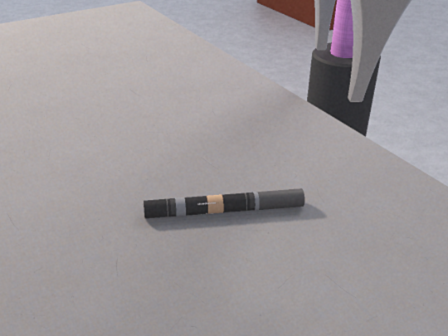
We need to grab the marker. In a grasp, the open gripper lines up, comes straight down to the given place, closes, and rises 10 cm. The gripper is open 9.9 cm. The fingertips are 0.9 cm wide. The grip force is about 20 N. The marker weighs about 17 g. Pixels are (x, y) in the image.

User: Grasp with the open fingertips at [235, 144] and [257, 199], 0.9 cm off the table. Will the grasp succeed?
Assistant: No.
